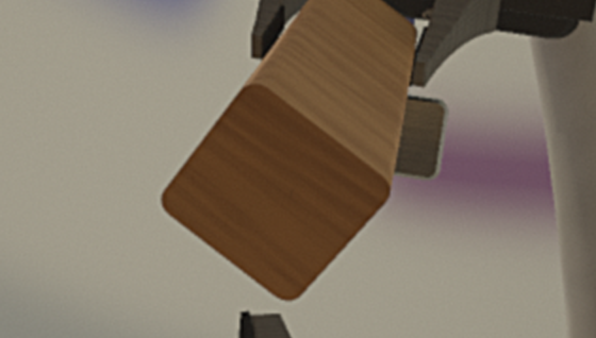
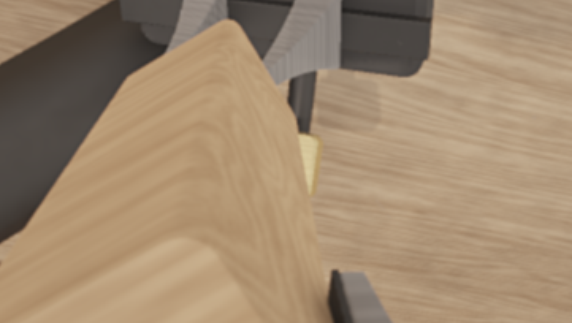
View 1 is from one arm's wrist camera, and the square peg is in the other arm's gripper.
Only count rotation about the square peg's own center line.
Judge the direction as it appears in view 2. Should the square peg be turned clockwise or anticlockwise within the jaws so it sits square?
clockwise
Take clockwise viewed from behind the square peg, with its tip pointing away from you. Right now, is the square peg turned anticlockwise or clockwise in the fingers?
anticlockwise
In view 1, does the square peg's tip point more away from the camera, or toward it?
toward
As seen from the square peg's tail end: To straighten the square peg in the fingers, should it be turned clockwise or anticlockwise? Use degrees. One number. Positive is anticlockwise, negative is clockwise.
-31
